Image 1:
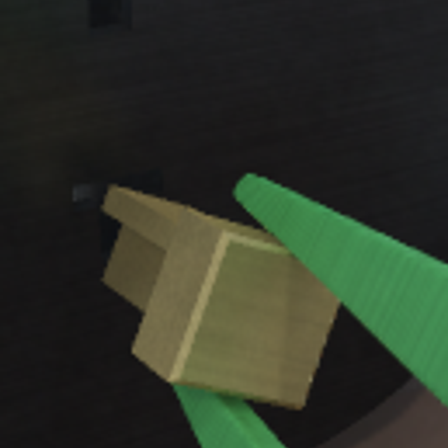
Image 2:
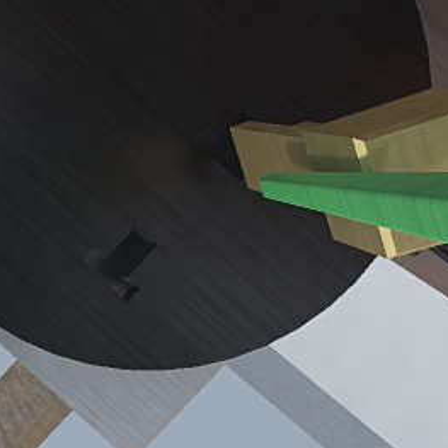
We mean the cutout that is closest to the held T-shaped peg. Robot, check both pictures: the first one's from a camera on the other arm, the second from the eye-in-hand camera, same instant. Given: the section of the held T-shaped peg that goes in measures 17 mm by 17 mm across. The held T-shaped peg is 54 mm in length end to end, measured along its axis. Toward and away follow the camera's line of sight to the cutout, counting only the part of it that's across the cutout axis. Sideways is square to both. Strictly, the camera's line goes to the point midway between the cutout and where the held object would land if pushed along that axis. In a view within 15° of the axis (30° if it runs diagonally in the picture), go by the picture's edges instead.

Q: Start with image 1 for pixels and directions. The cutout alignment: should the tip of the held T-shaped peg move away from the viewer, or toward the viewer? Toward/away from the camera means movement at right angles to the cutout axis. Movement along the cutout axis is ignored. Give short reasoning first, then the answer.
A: Image 1: leading end at (134,239), cutout at (120,219)
Image 2: leading end at (271,146), cutout at (238,137)
Let g be the gap along the axis, d the offset away from image 1's camera, and s the offset to the right in image 1
s ≈ -0.7 mm
In image 1 it looks 4.6 mm out along the axis: 0.55 g + 0.84 d = 4.6
In image 2 it looks 2.9 mm across the axis (down is positive): -0.98 d - 0.2 s = 2.9
Solving: g = 12.7 mm, d = -2.8 mm
=> away
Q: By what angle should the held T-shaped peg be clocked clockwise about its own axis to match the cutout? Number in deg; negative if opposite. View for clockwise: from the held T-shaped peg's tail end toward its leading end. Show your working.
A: Across its leading end, its midline runs from (120,278) to (148,200)
Matched to the cutout, that would run from (139,278) to (130,200)
So it's rolled about 27° clockwise
=> -27
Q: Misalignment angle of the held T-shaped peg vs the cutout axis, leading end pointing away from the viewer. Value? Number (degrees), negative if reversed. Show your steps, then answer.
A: Leading end at (134,239)
50 mm back along its center line: (253,316)
If it were straight, that would be at (259,369)
The difference has a component of 38.0 px toward the viewer
At about 4.92 px/mm, that's 38.0 / 4.92 = 7.7 mm
Its tail end leans asin(7.7 / 50) = 9° that way, so its leading end points away from the viewer
=> 9
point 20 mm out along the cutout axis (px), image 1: (162,263)
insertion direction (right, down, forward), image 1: [-0.56, -0.34, 0.76]
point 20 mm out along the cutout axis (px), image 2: (291,133)
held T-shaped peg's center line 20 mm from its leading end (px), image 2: (321,155)
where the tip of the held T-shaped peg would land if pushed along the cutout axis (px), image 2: (239,148)
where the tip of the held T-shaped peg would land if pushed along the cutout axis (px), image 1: (108,212)
